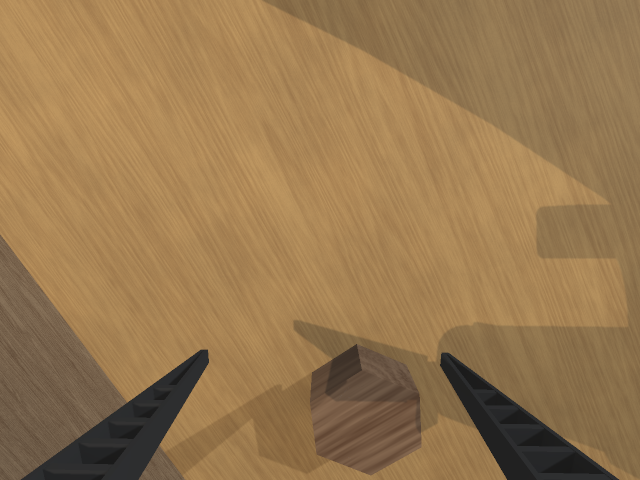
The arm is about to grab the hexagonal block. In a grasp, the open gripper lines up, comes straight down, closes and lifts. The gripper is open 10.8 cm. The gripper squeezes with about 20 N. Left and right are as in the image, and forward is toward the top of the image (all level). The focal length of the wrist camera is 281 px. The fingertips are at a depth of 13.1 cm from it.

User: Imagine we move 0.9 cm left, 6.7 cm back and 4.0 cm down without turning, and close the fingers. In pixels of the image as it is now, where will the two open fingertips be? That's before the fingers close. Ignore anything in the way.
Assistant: [228, 411] and [393, 413]

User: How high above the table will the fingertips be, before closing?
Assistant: 1.5 cm

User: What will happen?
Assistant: A finger hits the hexagonal block on the way in.

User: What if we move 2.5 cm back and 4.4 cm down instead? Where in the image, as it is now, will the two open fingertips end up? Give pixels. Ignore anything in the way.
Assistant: [239, 349] and [409, 351]

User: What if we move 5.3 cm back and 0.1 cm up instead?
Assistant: [216, 451] and [432, 455]

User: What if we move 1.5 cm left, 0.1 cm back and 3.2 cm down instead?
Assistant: [205, 323] and [392, 325]

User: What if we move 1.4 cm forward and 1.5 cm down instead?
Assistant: [218, 312] and [431, 315]

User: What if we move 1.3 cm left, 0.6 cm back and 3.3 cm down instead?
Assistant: [210, 331] and [394, 333]

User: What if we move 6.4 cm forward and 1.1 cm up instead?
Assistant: [183, 223] and [467, 225]

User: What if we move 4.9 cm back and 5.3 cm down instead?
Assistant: [245, 372] and [403, 375]
